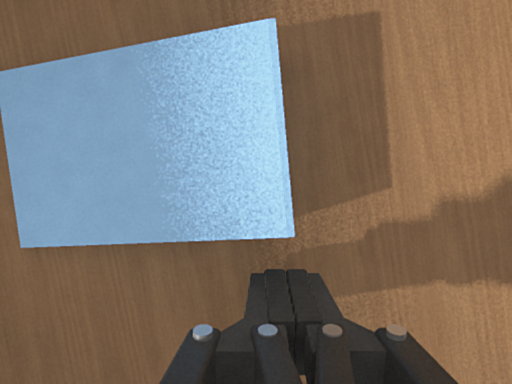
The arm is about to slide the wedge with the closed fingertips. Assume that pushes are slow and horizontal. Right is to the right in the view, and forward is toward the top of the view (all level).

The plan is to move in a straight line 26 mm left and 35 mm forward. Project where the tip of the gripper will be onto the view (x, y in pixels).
[203, 187]

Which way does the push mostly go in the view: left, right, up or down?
up

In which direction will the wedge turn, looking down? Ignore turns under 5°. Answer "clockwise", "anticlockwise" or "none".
none
